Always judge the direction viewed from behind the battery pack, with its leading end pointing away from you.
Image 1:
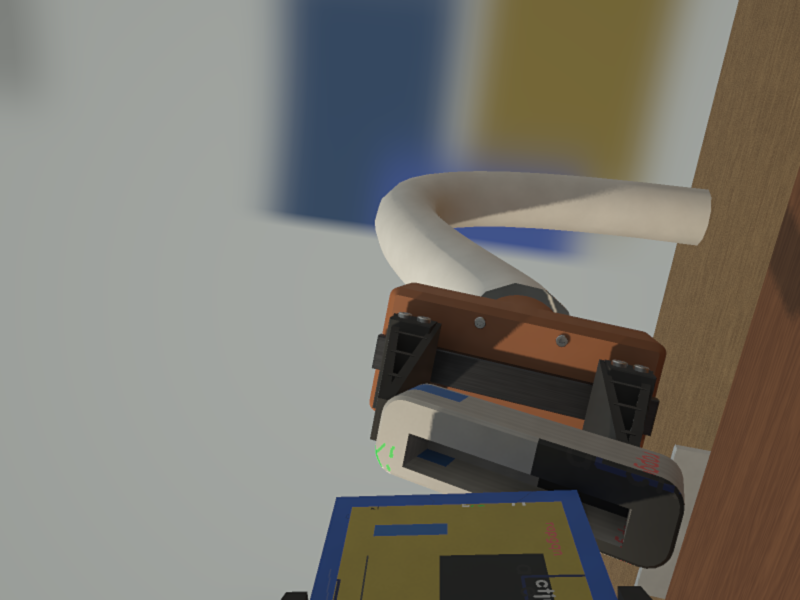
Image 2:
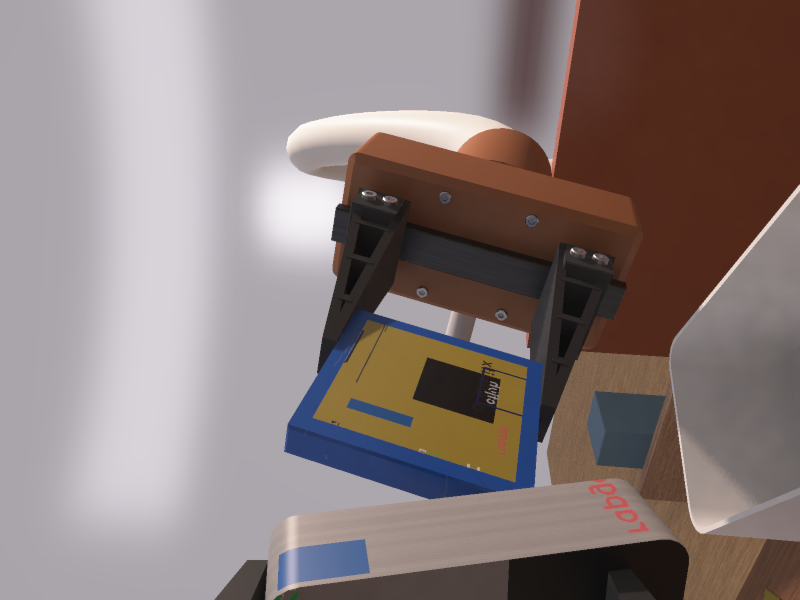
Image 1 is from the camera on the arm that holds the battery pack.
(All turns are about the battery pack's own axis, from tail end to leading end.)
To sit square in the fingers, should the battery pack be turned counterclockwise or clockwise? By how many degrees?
0°
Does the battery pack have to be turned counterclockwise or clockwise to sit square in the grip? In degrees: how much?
0°
